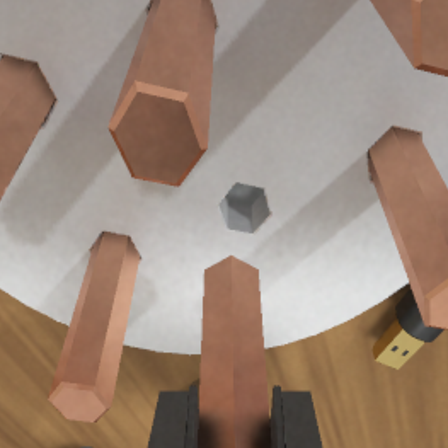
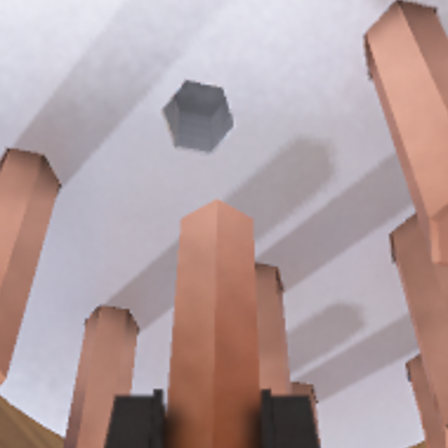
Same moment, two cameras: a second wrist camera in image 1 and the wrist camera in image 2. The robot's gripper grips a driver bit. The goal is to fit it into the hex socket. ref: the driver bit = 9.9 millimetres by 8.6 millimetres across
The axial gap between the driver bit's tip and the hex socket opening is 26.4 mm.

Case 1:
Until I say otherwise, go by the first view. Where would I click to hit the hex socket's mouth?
[244, 210]

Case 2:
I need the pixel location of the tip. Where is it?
[231, 281]

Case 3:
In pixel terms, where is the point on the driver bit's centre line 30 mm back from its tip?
[233, 420]

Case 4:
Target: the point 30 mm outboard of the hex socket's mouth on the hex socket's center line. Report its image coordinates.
[248, 304]

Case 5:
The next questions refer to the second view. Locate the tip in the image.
[217, 234]

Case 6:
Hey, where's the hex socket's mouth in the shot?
[198, 118]

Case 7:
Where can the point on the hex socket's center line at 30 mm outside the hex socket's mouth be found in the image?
[194, 238]

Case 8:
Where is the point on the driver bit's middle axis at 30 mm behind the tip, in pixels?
[213, 416]

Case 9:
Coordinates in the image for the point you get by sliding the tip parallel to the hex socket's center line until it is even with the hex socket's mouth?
[217, 131]

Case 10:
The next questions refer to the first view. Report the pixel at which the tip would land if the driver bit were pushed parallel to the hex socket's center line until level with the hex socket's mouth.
[231, 201]

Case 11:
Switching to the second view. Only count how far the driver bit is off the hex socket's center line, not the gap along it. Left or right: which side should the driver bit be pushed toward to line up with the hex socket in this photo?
left

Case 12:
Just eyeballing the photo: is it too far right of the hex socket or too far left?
It's too far right.

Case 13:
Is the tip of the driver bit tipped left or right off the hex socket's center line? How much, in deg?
Right, 1°

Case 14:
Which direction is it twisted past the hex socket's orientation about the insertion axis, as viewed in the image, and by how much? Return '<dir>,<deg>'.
clockwise,19

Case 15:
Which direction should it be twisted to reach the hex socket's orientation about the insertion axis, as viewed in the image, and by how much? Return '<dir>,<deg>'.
counterclockwise,19

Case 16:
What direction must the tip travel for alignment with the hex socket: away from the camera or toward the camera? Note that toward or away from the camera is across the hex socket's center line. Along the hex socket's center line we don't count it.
Toward

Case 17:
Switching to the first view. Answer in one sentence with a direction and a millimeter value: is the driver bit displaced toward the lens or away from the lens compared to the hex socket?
It is displaced 1.8 mm toward the lens.
